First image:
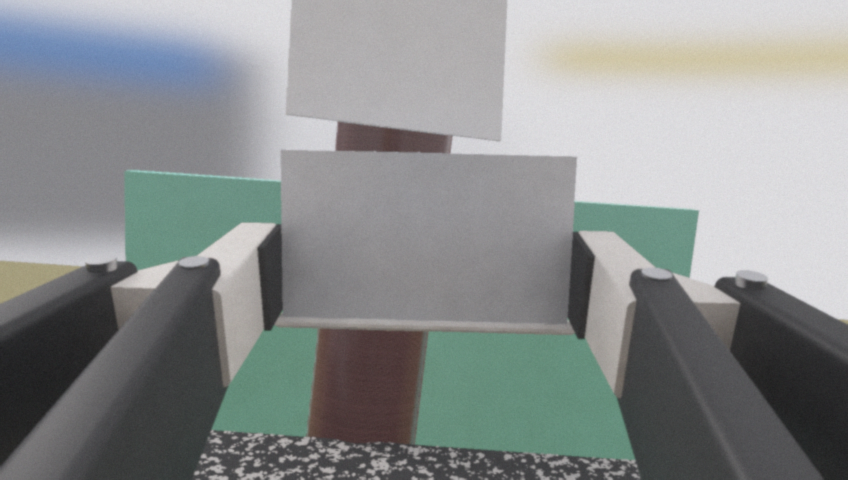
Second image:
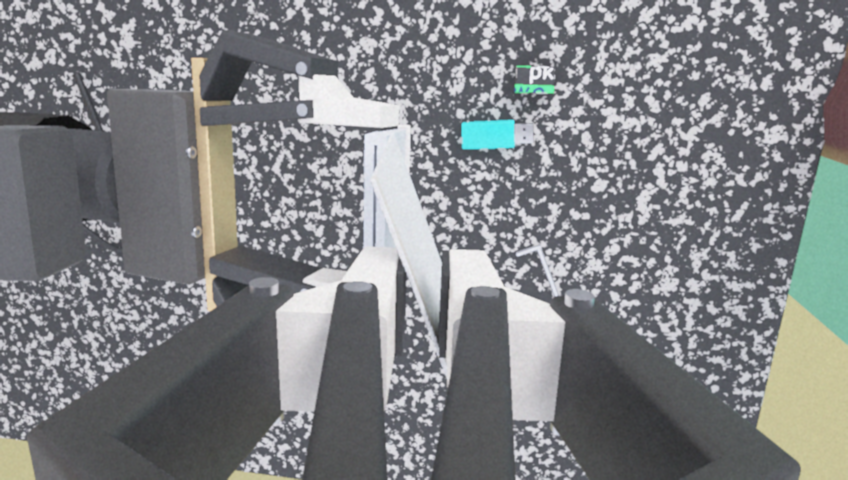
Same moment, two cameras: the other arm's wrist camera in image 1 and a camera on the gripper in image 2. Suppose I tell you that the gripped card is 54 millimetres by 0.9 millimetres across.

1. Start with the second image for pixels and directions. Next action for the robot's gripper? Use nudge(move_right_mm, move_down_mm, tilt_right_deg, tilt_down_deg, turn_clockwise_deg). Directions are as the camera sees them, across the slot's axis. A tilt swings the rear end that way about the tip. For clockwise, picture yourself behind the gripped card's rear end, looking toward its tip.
nudge(-17.5, 6.4, -10, -2, 22)

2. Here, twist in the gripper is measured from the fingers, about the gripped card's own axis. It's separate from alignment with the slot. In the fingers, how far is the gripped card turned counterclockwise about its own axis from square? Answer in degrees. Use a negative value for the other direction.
22
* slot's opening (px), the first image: (428, 152)
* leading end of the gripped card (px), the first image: (400, 129)
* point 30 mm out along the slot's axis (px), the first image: (432, 3)
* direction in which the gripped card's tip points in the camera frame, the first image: [-0.05, 1.00, -0.02]
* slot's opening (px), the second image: (374, 221)
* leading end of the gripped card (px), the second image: (420, 208)
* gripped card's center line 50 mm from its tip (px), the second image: (421, 253)
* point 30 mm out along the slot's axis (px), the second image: (350, 243)
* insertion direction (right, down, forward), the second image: [0.16, -0.25, 0.96]
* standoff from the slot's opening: 5.5 mm
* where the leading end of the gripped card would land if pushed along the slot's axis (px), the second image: (423, 205)
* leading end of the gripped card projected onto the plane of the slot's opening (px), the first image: (400, 152)

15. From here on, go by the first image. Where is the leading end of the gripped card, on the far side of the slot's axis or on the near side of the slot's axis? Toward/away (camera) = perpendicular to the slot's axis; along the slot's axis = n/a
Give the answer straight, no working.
far side

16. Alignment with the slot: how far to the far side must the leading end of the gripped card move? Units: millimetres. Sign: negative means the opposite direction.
-17.5
